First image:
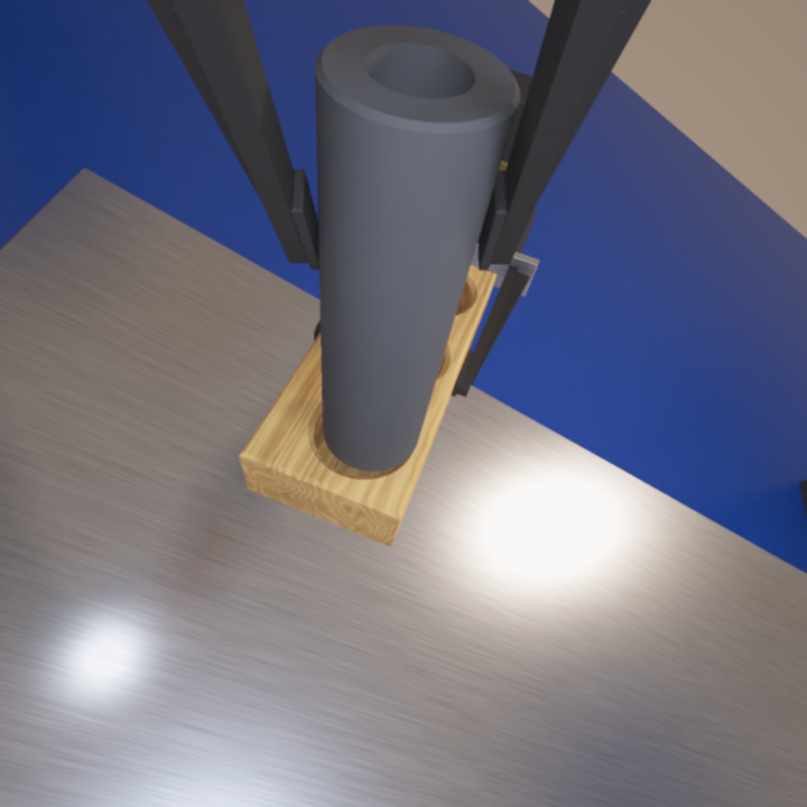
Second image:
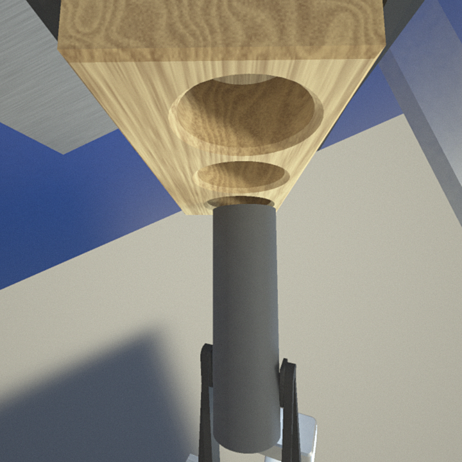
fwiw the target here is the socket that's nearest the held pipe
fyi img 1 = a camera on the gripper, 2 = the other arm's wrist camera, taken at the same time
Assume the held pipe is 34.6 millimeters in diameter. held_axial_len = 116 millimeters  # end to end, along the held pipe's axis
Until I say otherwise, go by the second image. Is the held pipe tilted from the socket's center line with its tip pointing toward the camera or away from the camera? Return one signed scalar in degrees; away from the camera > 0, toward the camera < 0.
-2
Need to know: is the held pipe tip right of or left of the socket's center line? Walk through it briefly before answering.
Tip at (244, 210), socket at (239, 205)
Gap along the axis ≈ 3.0 mm
Pushed straight in, it lands at (244, 205)
Its miss has a component of 5.0 px right
Scale that way ≈ 1.81 px/mm
Offset = 5.0 / 1.81 = 2.8 mm
Answer: right
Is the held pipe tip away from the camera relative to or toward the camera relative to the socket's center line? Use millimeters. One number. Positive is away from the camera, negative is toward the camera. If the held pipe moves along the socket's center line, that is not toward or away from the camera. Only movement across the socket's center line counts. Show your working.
The second image: tip at (244, 210), socket at (239, 205)
The first image: tip at (371, 427), socket at (363, 431)
Let g be the gap along the axis, d the offset away from the second image's camera, and s the offset to the right in the second image
s ≈ 2.8 mm
In the second image it looks 2.7 mm out along the axis: 0.97 g + 0.24 d = 2.7
In the first image it looks 1.6 mm out along the axis: 0.55 g - 0.81 d - 0.22 s = 1.6
Solving: g = 3.0 mm, d = -0.7 mm
Answer: -0.7
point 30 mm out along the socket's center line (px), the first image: (369, 379)
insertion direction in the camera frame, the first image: [-0.13, 0.57, 0.81]
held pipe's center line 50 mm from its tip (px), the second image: (245, 302)
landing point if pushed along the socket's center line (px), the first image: (371, 432)
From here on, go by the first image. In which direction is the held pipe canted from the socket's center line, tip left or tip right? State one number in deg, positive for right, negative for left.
0
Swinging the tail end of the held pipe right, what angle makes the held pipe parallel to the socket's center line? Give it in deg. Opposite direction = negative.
0
